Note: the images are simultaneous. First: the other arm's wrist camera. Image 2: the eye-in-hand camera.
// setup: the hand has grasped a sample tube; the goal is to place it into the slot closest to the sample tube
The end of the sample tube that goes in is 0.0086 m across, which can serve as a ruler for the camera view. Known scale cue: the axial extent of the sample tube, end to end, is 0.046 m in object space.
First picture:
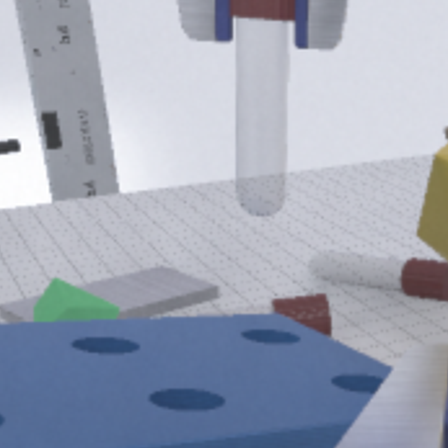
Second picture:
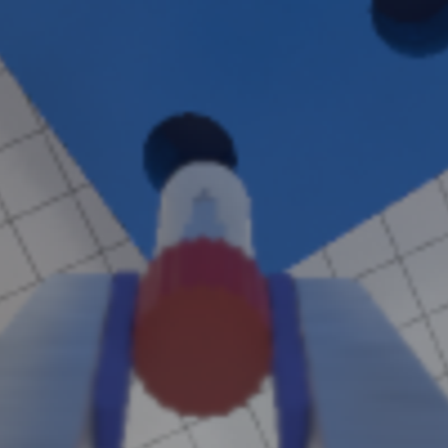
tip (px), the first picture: [261, 216]
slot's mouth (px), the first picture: [271, 336]
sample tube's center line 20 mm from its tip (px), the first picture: [262, 99]
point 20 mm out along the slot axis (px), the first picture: [280, 228]
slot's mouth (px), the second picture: [189, 159]
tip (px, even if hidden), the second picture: [204, 195]
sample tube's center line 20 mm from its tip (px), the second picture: [203, 253]
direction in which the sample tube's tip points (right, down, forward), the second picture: [-0.02, -0.32, 0.95]
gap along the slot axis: 22.1 mm
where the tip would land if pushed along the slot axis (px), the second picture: [218, 139]
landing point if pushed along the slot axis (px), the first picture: [251, 337]

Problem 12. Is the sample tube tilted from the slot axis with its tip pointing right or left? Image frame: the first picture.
right

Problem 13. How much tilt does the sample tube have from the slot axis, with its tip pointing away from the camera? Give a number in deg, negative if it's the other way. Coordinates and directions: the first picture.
1

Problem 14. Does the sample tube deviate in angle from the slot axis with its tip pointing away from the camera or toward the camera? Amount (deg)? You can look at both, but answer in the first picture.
away, 1°

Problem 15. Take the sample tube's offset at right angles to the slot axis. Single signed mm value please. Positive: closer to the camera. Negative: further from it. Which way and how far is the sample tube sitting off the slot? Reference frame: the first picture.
2.0

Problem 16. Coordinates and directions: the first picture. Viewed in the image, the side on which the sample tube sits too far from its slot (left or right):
Left

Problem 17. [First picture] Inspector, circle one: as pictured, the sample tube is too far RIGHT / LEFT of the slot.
Left

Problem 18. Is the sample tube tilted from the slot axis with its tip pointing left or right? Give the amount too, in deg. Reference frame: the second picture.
left, 3°

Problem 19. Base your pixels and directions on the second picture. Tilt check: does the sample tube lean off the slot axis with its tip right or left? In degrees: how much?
left, 3°
